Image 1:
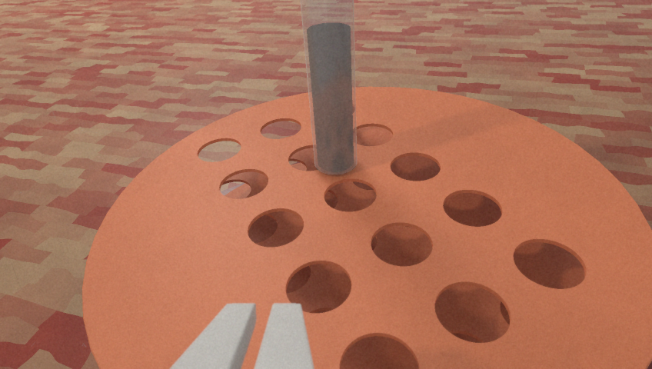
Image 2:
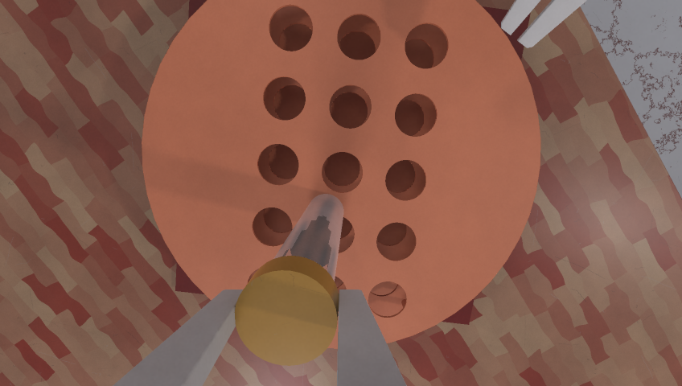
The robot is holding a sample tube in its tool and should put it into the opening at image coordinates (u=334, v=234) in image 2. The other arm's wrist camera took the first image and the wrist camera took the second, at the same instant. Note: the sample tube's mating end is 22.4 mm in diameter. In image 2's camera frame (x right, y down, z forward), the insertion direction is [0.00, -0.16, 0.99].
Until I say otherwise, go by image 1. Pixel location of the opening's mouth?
[311, 157]
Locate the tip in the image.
[335, 164]
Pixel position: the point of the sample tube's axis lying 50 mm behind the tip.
[330, 73]
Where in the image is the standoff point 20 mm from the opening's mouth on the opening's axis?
[307, 125]
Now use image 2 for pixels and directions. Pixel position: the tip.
[325, 211]
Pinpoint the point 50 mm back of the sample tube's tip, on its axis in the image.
[317, 234]
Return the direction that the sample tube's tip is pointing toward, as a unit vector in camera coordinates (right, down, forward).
[0.04, -0.17, 0.98]
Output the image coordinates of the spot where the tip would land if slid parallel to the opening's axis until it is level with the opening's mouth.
[326, 211]
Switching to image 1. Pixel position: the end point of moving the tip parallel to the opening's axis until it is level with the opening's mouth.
[335, 165]
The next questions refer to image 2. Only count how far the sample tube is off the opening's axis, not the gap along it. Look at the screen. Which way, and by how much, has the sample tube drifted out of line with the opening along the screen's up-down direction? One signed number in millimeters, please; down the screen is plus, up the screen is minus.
-15.2 mm
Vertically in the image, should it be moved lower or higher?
Lower
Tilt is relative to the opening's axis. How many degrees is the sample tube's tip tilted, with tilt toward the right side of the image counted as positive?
2°
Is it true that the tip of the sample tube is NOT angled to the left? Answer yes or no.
yes
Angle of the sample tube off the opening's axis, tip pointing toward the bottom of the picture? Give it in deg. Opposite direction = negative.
-1
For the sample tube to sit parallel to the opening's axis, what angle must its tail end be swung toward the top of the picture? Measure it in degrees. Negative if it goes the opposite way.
1
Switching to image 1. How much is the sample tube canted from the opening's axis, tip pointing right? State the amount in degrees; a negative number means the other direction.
-1
